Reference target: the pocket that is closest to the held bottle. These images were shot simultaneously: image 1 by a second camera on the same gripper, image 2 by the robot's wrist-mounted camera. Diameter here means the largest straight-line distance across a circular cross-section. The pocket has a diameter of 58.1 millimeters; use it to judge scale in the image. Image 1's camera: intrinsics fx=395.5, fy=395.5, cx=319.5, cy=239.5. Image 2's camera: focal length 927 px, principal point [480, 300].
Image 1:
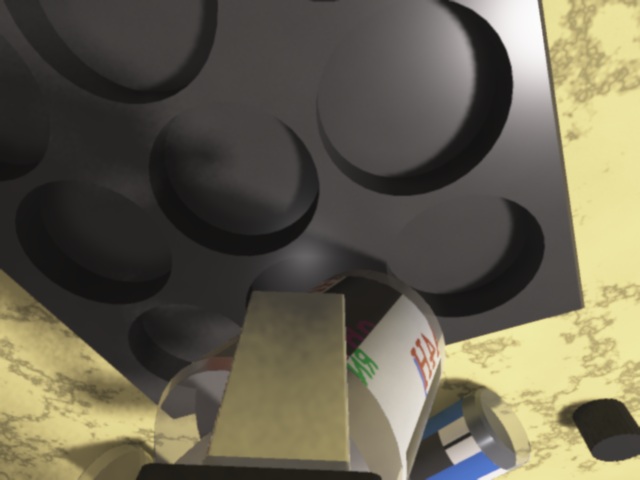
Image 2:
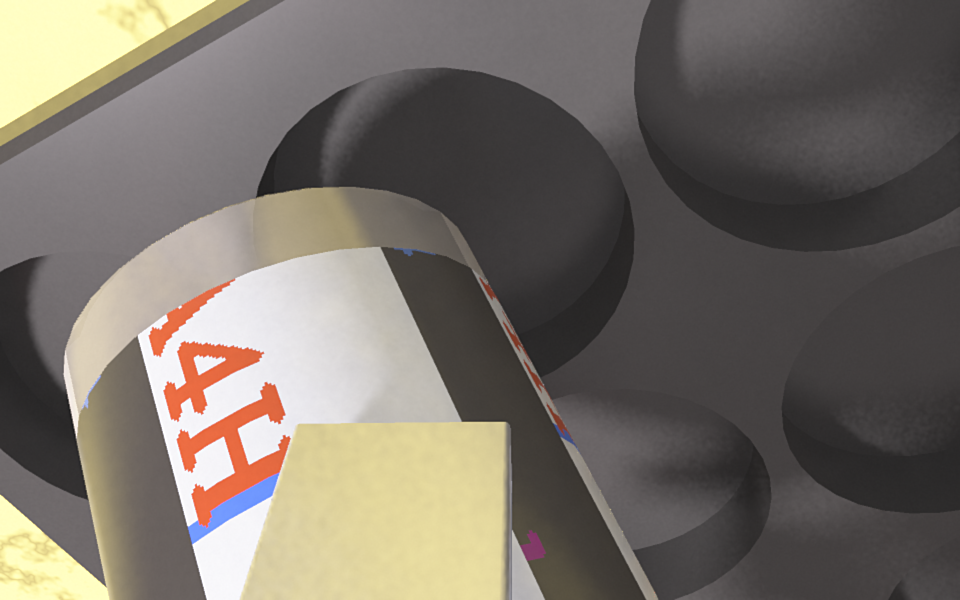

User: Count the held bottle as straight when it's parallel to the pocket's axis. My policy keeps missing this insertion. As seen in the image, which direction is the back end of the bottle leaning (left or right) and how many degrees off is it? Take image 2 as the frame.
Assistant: Right, 30 degrees
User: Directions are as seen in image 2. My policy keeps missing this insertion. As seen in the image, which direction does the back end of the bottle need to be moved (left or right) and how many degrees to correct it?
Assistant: Left, 30 degrees
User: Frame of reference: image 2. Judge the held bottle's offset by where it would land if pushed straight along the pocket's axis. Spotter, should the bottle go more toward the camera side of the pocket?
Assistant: Yes
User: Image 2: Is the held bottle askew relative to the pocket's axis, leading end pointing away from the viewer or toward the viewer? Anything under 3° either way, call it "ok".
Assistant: Toward
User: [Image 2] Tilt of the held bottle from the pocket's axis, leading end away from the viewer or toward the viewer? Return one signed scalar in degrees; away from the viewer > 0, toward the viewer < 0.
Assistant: -14
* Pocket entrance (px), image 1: [314, 310]
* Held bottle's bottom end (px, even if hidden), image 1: [369, 340]
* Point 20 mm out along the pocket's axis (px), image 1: [312, 348]
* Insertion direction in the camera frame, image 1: [0.03, -0.56, 0.83]
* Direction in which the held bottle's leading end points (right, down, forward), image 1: [0.43, -0.17, 0.89]
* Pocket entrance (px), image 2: [443, 251]
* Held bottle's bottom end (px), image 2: [281, 325]
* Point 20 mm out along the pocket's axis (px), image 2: [433, 328]
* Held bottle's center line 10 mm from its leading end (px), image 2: [302, 382]
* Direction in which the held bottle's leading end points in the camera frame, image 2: [-0.40, -0.76, 0.52]
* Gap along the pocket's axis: 17 mm
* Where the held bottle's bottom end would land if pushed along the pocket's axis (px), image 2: [303, 262]
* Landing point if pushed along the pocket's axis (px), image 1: [366, 309]
